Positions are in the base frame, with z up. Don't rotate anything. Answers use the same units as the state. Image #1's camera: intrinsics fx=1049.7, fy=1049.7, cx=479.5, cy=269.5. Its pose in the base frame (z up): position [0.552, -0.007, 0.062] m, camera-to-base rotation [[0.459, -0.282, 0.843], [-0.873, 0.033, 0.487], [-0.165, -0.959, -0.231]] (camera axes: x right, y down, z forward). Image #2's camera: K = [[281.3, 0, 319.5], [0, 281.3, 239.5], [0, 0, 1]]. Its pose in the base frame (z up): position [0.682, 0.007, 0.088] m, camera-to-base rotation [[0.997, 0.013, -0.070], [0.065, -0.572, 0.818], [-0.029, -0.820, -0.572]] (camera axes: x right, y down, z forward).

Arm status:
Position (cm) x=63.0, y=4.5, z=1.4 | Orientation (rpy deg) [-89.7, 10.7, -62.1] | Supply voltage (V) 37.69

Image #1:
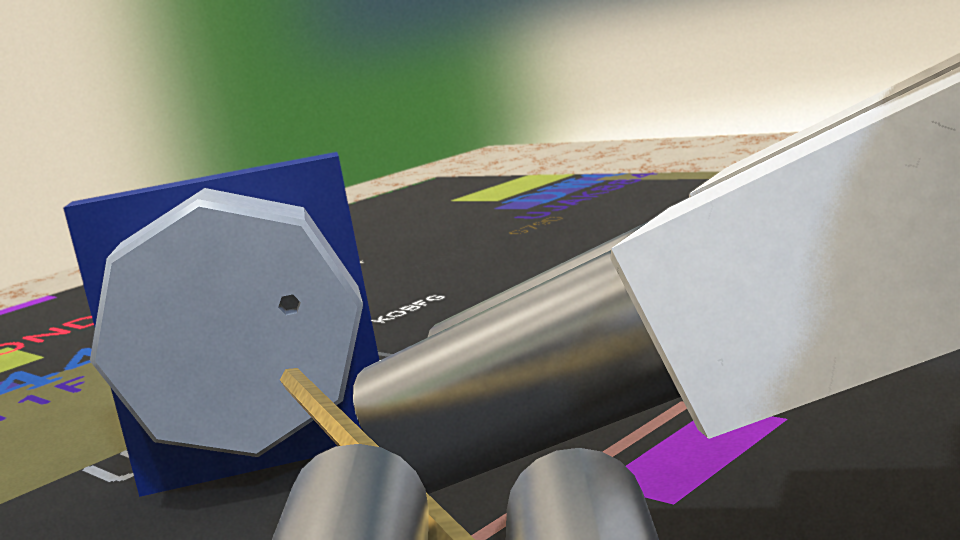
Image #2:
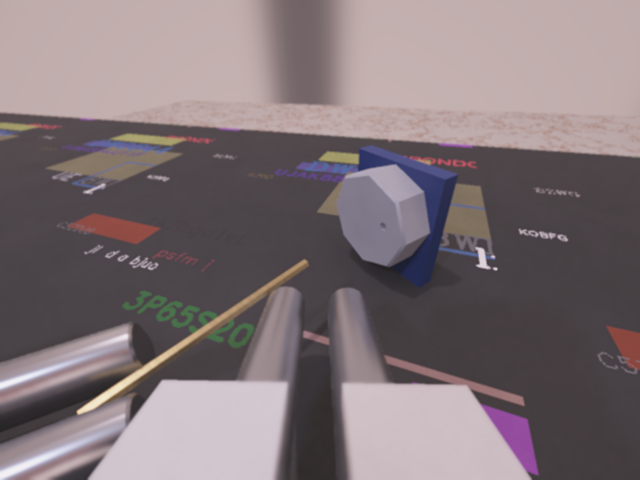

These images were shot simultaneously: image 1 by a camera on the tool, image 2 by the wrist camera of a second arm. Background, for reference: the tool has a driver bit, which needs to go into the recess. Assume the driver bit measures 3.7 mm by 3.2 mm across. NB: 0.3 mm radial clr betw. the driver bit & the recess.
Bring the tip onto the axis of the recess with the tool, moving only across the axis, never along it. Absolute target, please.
x=63.0, y=4.5, z=1.5
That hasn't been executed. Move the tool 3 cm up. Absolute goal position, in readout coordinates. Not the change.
x=63.0, y=4.5, z=4.4
